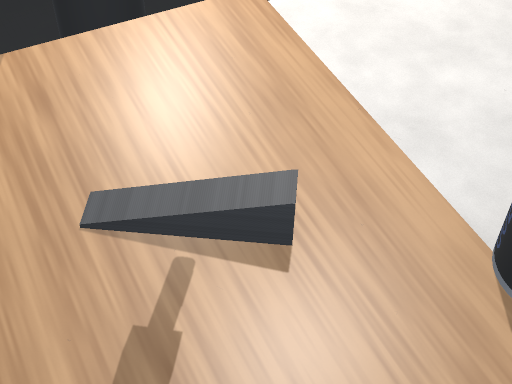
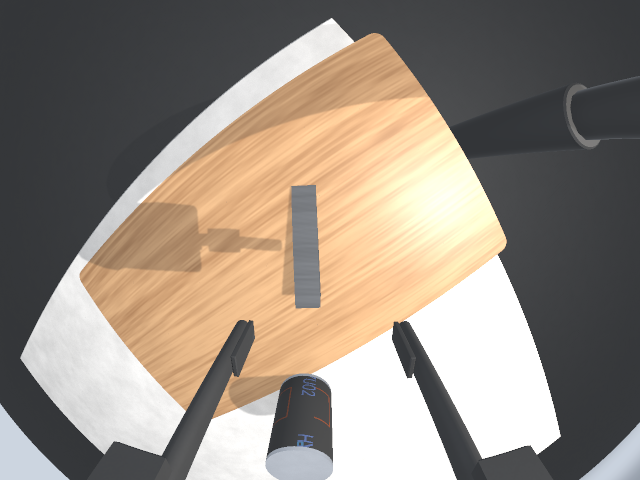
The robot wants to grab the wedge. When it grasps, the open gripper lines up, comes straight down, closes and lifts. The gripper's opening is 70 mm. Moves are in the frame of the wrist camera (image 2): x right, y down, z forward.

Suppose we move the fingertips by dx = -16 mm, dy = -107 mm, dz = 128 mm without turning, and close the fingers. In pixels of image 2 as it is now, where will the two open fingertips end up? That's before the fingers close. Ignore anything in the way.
(267, 174) and (342, 174)

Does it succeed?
No
